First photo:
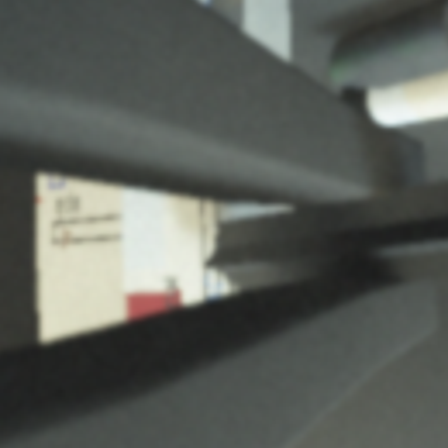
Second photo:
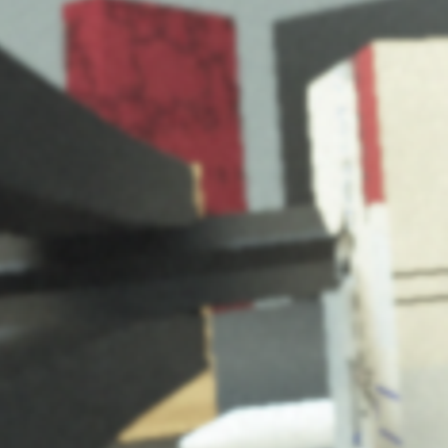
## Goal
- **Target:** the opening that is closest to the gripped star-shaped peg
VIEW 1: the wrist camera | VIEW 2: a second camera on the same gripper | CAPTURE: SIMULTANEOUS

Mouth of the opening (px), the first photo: (230, 254)
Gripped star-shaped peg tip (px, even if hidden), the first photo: (235, 253)
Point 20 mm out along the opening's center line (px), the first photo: (310, 250)
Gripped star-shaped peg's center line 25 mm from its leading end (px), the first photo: (323, 242)
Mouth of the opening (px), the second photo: (344, 249)
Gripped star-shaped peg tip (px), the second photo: (327, 252)
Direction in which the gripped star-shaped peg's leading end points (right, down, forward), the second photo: [0.94, -0.08, 0.32]
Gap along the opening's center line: 2.7 mm
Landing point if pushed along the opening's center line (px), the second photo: (346, 250)
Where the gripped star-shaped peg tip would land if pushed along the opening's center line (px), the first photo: (225, 254)
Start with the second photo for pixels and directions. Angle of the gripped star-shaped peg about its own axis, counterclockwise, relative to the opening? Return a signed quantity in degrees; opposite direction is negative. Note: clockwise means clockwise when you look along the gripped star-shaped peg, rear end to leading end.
2
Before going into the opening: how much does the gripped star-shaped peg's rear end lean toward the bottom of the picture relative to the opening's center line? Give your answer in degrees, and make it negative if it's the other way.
2
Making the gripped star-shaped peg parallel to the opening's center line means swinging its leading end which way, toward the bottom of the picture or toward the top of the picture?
Down
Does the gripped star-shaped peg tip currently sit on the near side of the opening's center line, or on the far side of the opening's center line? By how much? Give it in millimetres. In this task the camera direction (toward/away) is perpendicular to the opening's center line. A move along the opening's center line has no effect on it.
1.2 mm to the near side
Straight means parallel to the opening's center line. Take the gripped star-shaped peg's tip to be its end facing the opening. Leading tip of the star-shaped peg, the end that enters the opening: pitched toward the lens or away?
Away
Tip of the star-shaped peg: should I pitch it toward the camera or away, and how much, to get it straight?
Toward, 8°
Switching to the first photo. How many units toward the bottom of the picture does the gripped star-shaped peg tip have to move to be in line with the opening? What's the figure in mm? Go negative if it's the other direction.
0.1
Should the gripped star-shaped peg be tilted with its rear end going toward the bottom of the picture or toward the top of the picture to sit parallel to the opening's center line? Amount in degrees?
2° down
